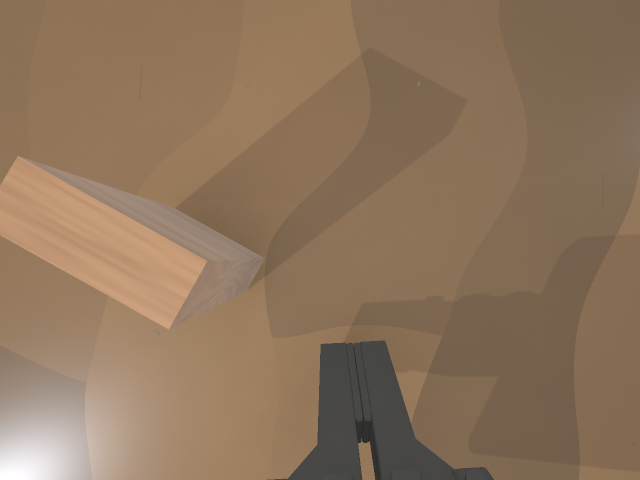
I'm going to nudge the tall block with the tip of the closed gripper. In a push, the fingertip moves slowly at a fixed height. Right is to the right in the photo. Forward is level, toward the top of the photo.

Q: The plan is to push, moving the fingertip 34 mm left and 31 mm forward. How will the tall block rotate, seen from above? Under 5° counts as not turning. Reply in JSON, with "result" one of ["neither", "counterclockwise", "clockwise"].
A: {"result": "counterclockwise"}
